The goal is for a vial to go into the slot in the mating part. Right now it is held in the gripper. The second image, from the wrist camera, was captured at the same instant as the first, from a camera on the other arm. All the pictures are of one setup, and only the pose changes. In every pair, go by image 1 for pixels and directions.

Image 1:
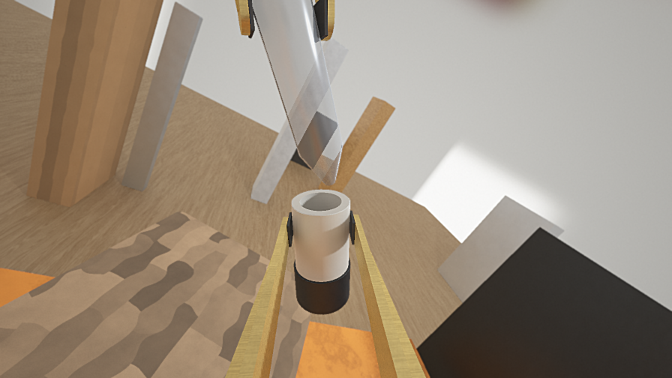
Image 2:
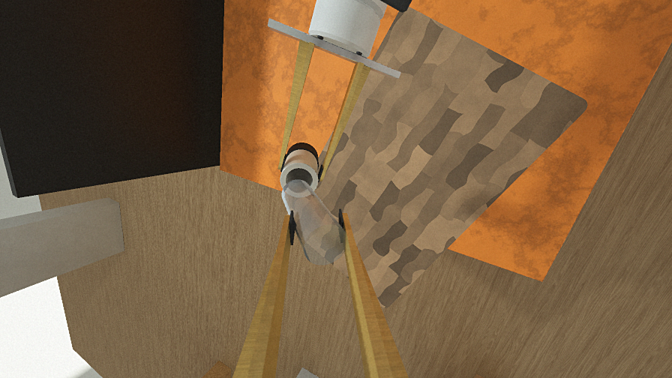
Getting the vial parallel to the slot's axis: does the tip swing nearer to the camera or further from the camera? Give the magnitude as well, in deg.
nearer, 8.8°
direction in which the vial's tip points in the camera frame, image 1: [0.21, 0.82, 0.53]

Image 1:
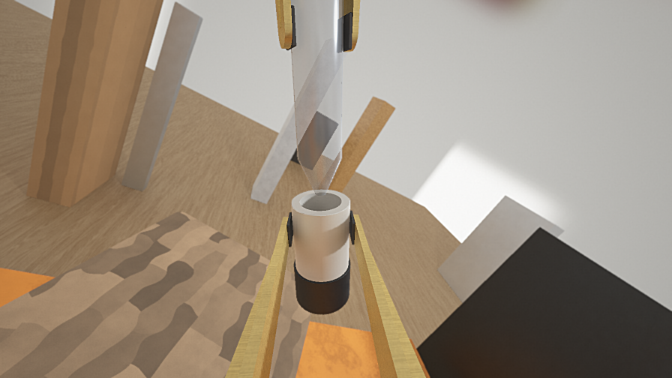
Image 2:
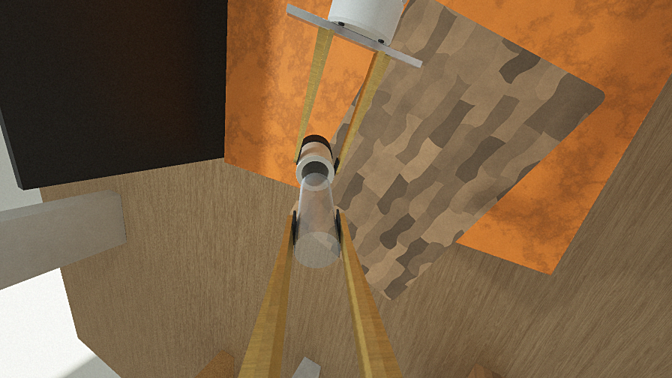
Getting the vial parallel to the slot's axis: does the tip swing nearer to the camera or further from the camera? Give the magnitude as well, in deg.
0.0°
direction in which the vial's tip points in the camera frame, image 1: [0.00, 0.92, 0.40]

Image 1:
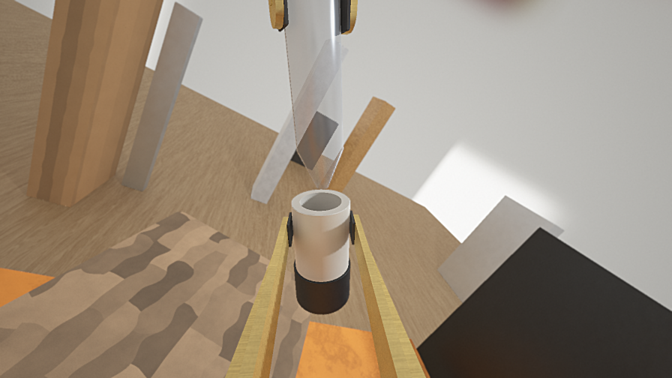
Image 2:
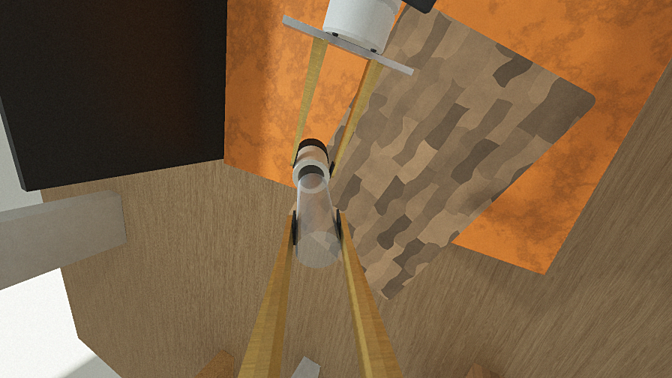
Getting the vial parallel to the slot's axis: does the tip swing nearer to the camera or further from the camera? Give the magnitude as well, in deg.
nearer, 1.0°
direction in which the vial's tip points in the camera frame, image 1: [0.03, 0.91, 0.41]
